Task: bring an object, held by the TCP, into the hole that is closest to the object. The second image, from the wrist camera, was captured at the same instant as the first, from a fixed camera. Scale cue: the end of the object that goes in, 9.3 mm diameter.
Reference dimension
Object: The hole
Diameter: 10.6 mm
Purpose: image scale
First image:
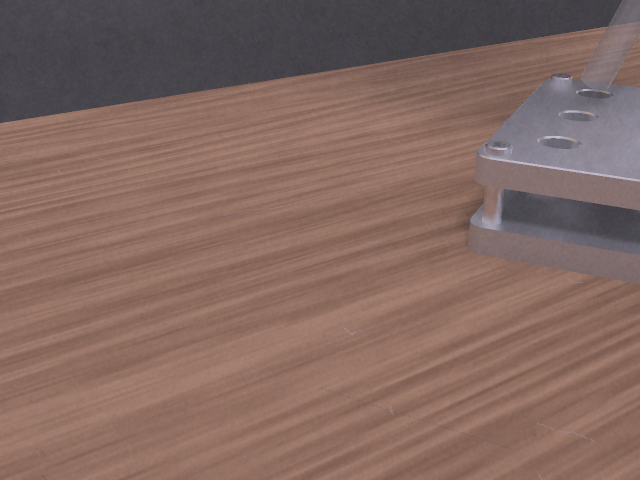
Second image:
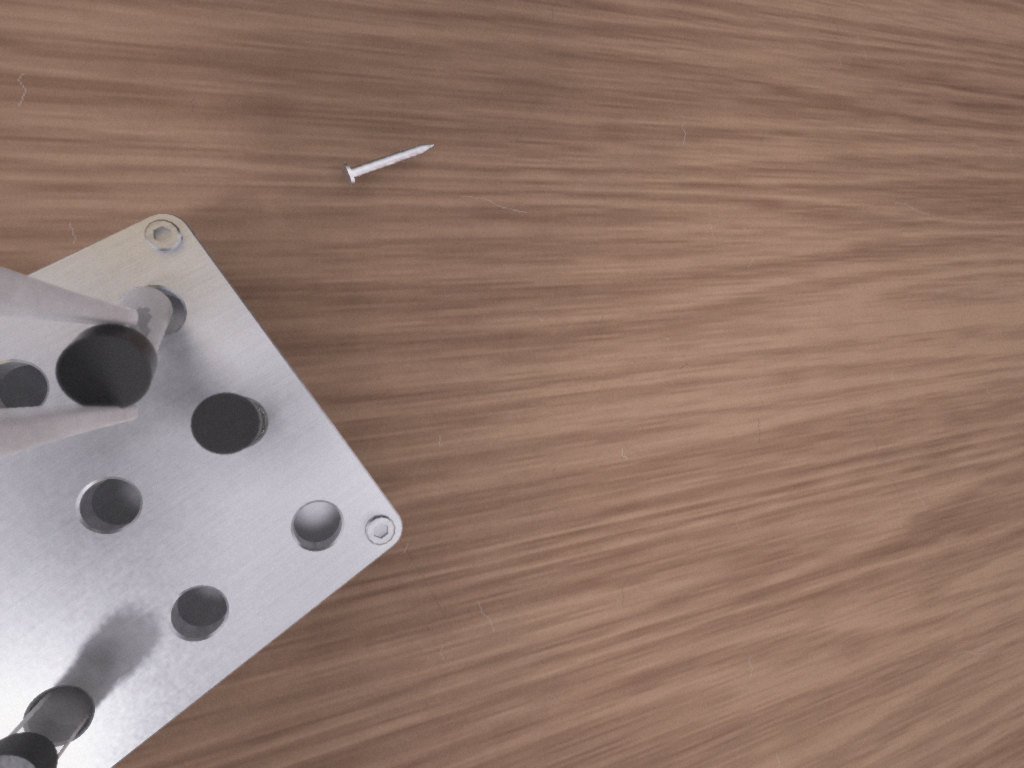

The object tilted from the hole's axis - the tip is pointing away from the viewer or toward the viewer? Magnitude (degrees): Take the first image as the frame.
away, 12 degrees

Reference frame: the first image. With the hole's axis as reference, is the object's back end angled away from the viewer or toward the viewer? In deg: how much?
toward, 12 degrees

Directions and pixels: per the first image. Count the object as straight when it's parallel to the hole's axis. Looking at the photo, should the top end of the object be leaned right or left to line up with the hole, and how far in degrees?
Left, 20°

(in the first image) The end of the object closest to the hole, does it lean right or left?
It leans left.

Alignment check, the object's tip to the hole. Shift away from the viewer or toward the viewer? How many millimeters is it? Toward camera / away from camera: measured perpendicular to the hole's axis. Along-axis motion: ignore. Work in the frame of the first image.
away, 1 mm
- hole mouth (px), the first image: x=594, y=93
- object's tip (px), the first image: x=593, y=83
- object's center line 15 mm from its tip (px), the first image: x=616, y=42
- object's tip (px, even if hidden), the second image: x=147, y=307
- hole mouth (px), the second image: x=155, y=311
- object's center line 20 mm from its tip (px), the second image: x=131, y=332
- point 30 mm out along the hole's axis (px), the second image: x=111, y=278
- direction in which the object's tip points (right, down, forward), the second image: [-0.41, -0.33, 0.85]
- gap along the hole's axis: 3 mm
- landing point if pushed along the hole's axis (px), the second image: x=151, y=310
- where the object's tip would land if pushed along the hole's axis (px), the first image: x=592, y=93
